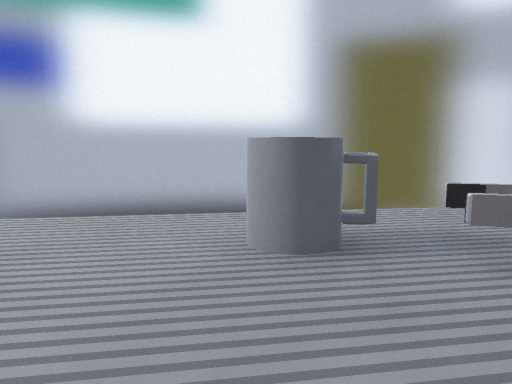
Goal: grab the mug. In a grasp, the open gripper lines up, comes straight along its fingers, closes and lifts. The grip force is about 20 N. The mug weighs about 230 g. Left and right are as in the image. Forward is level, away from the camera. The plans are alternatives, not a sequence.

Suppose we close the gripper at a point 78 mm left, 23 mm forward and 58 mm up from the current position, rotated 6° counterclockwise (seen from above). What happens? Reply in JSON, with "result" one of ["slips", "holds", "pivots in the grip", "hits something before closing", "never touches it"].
{"result": "never touches it"}

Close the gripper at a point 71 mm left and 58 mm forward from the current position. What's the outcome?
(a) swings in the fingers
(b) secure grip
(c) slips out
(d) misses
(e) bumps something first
e

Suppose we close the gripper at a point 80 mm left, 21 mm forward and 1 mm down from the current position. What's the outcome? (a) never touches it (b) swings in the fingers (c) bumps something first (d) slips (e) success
e

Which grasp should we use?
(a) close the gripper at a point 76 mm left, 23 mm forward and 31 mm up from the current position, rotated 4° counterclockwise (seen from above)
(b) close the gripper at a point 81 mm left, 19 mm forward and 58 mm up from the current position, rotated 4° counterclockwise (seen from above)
(a)

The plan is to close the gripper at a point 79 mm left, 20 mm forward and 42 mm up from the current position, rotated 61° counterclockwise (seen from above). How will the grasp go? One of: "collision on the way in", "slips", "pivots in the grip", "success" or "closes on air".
collision on the way in
